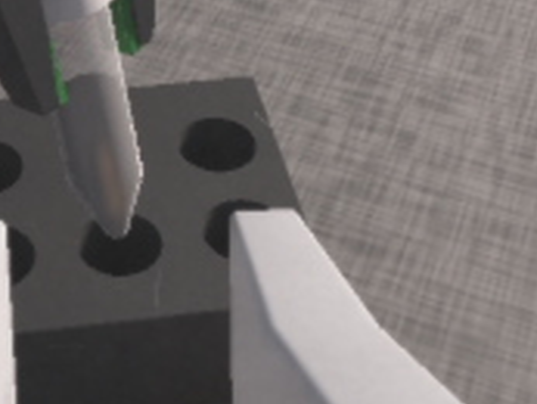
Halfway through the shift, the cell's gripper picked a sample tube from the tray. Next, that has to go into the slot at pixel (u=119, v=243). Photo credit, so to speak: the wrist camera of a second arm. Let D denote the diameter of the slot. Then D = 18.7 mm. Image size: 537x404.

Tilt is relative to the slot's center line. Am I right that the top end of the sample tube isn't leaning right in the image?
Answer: Yes
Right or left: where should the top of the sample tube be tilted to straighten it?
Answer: right
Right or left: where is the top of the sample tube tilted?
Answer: left
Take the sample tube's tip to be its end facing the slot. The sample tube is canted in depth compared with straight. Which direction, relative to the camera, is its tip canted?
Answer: Toward the camera
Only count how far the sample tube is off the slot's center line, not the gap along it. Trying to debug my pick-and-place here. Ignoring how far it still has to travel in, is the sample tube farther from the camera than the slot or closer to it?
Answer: Closer
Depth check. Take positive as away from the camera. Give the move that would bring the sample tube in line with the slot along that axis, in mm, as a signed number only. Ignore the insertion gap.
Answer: +10.4
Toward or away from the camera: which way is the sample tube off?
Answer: Toward the camera
